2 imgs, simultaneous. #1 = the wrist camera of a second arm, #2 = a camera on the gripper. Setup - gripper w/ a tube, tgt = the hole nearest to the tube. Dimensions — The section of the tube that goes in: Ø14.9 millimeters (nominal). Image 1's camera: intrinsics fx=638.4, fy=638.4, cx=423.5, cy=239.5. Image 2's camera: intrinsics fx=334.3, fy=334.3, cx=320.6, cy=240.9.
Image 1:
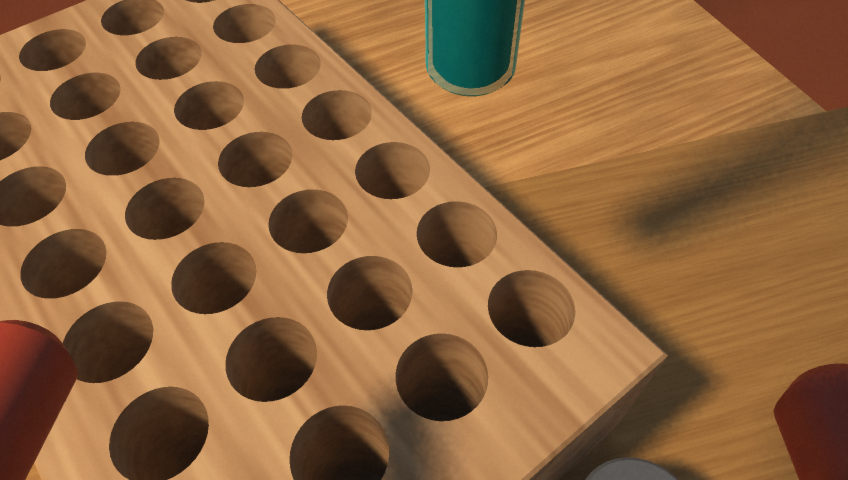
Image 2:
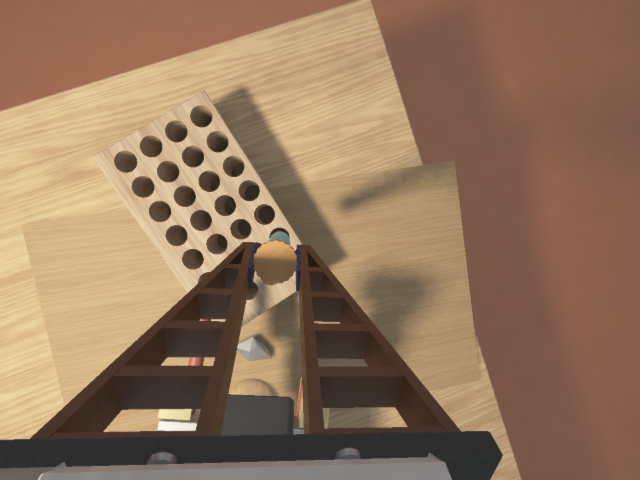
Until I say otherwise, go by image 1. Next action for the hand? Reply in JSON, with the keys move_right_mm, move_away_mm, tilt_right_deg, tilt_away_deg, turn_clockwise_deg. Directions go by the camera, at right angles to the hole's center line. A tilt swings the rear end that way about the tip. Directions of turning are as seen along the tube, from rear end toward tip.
{"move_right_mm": -0.8, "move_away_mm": -0.6, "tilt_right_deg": 0, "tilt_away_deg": 0, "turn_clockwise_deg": 0}
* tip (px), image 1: (470,68)
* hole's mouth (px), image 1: (456,233)
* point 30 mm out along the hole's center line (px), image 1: (461,141)
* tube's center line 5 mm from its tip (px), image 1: (471,43)
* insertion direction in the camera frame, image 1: [0.01, 0.56, 0.83]
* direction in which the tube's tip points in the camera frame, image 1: [0.02, 0.56, 0.83]
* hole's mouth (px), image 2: (279,237)
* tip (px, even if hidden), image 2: (279,241)
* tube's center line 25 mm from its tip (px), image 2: (279,244)
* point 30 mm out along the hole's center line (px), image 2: (279,240)
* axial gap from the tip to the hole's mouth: 47.2 mm
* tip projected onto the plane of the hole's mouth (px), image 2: (280,237)
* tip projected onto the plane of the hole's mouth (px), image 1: (460,231)
